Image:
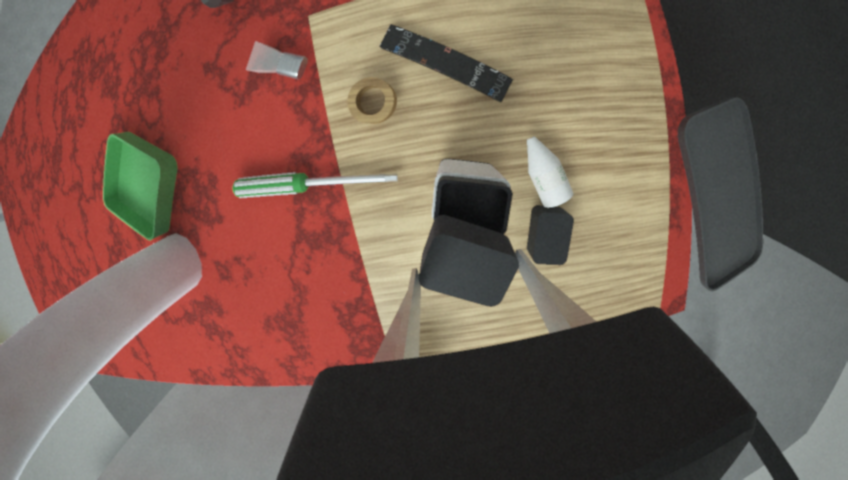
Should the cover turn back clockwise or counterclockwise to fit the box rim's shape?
counterclockwise

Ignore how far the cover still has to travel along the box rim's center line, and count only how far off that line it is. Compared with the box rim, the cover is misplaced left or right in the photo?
Left

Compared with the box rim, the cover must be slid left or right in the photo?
Right

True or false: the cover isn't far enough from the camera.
False

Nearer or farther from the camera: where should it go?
nearer

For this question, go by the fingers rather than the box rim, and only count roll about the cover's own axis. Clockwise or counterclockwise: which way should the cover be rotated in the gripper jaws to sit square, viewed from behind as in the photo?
Counterclockwise

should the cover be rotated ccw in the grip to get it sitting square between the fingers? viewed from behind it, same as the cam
yes

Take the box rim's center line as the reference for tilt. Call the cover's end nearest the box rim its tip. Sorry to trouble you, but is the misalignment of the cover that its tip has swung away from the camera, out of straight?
No

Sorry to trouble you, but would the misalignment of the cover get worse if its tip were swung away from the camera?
No

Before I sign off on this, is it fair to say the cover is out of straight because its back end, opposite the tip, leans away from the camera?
Yes
